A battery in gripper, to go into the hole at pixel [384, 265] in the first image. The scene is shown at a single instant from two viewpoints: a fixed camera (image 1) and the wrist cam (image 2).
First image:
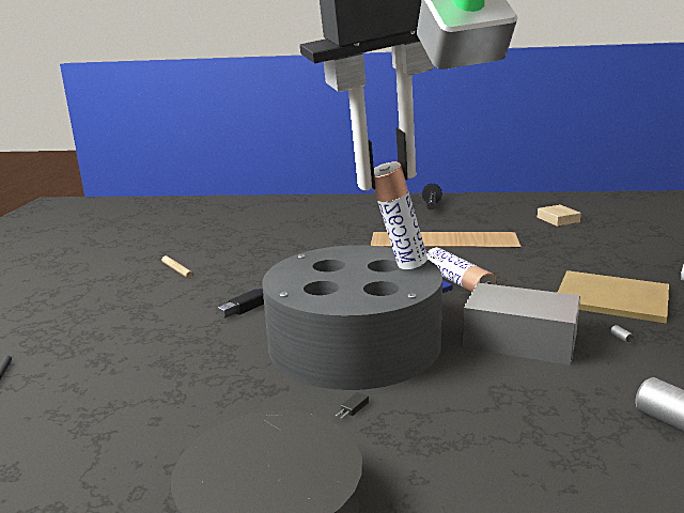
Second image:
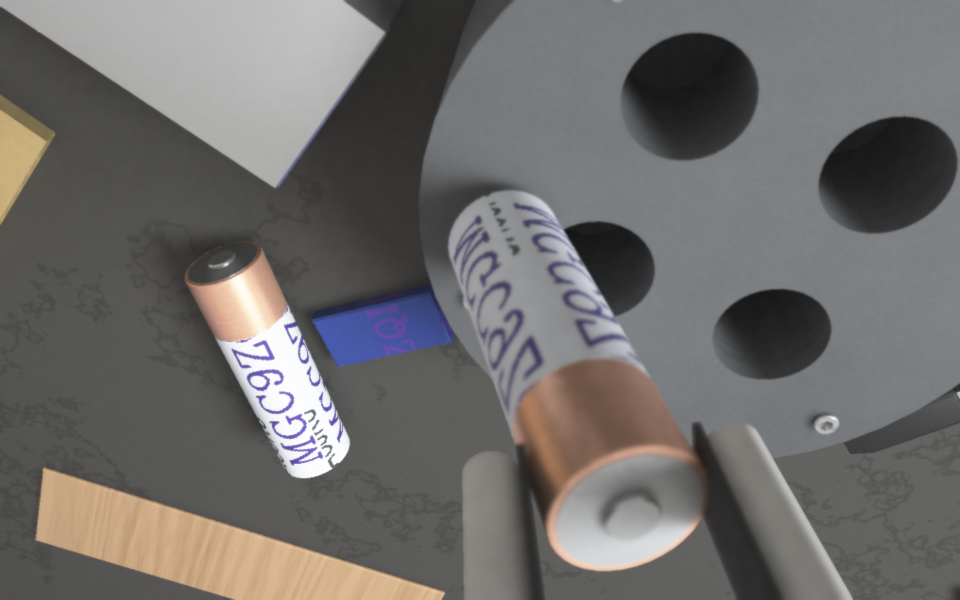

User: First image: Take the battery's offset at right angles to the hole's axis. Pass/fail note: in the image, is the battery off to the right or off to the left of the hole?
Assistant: Off to the right
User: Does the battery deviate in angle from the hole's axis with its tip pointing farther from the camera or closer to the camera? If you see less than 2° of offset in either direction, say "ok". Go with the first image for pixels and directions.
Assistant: farther
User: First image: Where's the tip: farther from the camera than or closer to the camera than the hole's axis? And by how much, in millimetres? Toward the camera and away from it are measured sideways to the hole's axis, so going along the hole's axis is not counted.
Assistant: closer, 2.8 mm
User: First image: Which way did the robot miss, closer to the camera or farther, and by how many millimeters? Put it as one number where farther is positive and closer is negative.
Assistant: -2.8 mm
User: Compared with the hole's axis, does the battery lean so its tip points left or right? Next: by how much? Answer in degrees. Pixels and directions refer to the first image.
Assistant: right, 14.9°
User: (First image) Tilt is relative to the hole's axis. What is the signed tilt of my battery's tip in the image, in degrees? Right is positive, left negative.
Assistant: 14.9°
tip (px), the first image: [412, 261]
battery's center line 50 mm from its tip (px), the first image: [393, 196]
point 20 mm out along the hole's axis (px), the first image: [383, 238]
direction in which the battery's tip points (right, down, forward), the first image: [0.30, 0.84, 0.44]
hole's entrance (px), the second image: [595, 272]
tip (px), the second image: [503, 240]
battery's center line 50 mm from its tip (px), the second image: [581, 409]
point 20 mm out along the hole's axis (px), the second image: [596, 334]
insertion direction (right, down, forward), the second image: [0.09, -0.58, 0.81]
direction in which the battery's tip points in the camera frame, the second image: [-0.20, -0.53, 0.82]
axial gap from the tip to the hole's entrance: 4.3 mm
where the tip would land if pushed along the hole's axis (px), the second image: [505, 228]
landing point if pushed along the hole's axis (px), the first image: [412, 267]
